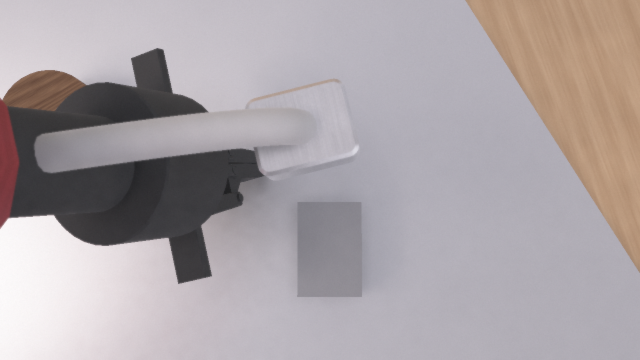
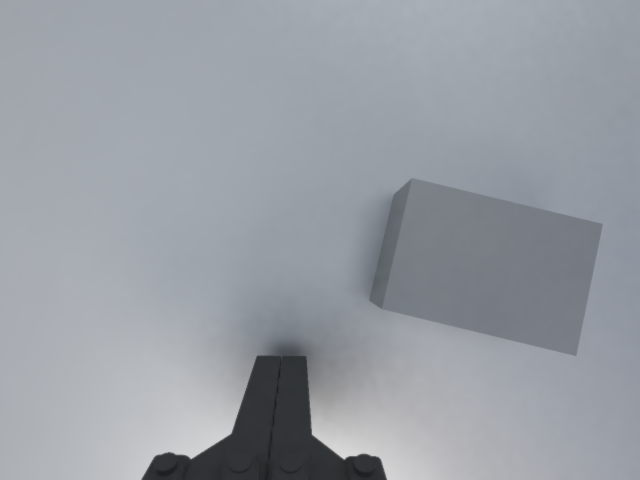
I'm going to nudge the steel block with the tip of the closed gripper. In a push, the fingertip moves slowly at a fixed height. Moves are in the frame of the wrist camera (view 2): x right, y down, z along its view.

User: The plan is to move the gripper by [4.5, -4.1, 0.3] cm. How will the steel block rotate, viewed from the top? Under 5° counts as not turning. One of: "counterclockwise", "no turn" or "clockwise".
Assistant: clockwise

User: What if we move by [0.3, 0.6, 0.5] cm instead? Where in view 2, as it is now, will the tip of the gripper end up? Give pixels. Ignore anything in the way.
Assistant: [292, 391]

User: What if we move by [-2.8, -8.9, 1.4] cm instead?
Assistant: [201, 95]
